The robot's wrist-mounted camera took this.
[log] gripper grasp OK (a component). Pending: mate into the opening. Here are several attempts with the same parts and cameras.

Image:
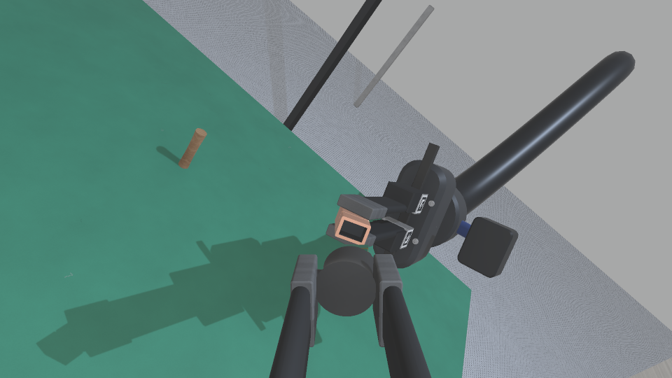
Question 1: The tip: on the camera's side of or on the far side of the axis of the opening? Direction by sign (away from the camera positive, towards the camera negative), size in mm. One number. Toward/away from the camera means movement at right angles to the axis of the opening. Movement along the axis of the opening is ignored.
2.0
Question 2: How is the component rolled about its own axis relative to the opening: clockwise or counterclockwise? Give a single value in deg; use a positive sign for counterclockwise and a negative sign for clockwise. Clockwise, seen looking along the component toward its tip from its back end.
22
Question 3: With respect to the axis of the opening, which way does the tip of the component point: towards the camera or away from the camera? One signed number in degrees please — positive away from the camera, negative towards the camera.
4
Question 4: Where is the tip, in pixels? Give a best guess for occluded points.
[355, 252]
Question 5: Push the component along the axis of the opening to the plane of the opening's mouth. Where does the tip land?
[352, 234]
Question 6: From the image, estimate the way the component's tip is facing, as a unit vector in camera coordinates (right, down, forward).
[0.12, -0.11, 0.99]

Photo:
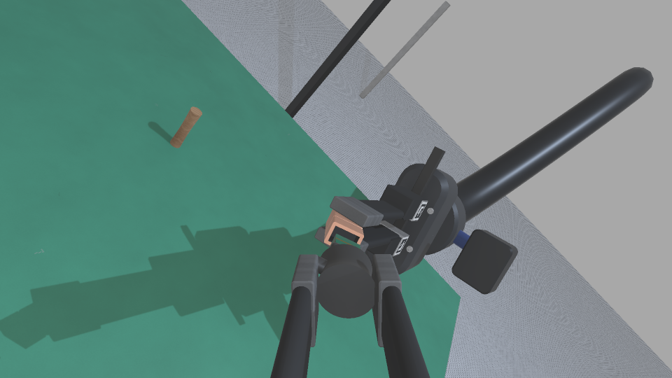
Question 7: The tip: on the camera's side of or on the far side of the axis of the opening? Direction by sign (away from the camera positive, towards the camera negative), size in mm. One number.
0.0
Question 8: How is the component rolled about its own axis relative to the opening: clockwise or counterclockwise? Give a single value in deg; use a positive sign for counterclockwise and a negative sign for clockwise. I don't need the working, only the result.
0
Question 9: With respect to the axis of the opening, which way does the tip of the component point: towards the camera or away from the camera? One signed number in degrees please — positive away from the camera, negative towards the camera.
0
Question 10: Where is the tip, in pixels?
[344, 245]
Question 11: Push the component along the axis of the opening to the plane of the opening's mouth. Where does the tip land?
[344, 238]
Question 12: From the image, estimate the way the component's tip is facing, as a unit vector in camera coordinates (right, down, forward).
[0.01, -0.19, 0.98]
